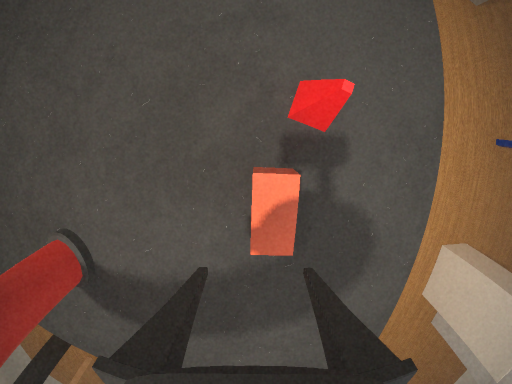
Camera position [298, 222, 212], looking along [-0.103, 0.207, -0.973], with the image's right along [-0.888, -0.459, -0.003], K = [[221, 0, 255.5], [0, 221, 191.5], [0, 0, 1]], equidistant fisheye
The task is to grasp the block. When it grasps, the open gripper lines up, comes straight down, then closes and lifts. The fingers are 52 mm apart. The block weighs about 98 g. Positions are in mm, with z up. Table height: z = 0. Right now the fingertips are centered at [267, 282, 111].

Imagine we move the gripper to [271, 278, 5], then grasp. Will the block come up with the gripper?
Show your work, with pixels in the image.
Open fingertips: [228, 204] and [281, 205]
Their height above the table: 5 mm
Way in: a finger hits the block at [286, 219].
Answer: No

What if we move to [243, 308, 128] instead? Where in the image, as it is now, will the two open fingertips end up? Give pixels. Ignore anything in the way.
[225, 334] and [317, 332]

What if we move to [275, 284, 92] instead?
[202, 251] and [286, 252]

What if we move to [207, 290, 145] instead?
[301, 357] and [389, 341]

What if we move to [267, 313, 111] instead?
[190, 305] and [275, 308]

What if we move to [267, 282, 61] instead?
[221, 233] and [290, 233]

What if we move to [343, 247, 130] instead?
[88, 154] and [190, 147]

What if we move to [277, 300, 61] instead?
[200, 246] and [267, 248]
